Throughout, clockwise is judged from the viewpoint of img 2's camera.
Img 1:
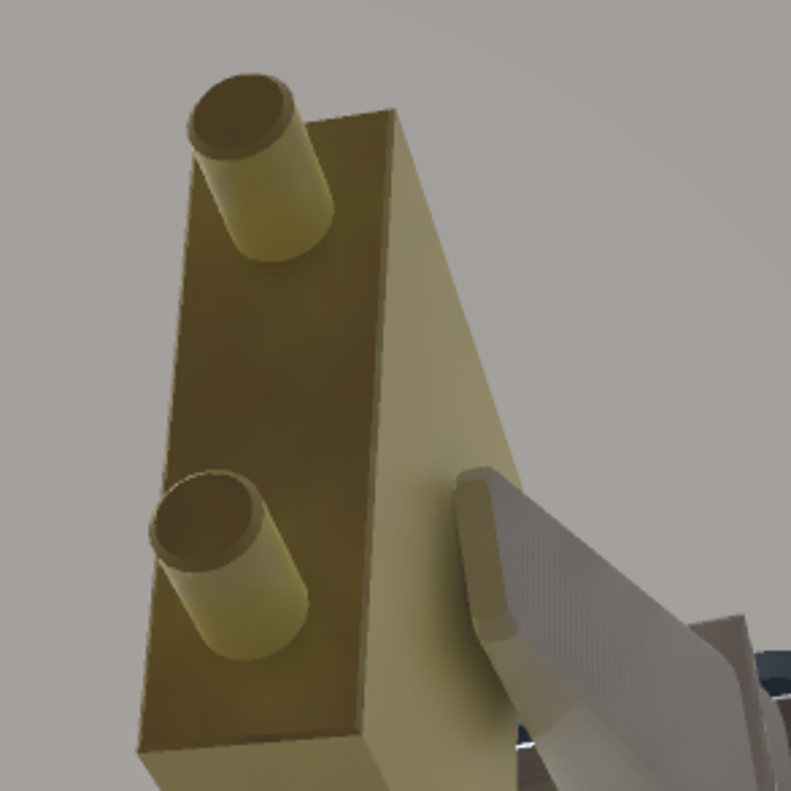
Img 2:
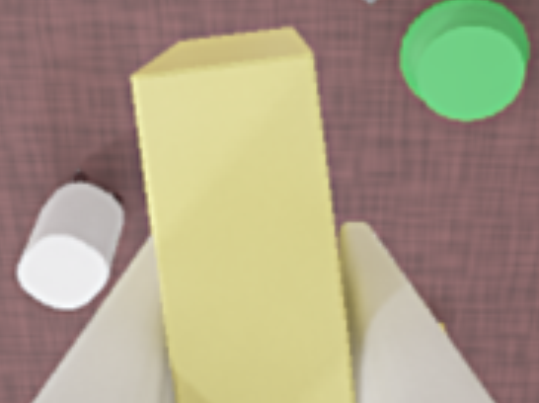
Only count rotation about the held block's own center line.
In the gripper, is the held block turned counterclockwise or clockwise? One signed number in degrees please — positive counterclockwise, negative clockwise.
7
